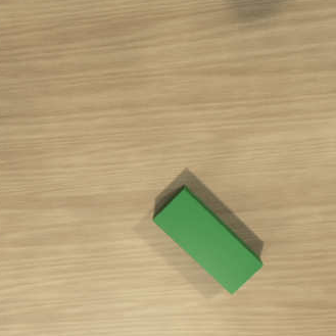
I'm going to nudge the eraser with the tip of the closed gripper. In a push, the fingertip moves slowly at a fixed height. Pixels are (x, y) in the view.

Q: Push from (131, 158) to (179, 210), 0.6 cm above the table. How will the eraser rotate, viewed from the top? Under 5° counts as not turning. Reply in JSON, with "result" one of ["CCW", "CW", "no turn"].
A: {"result": "no turn"}
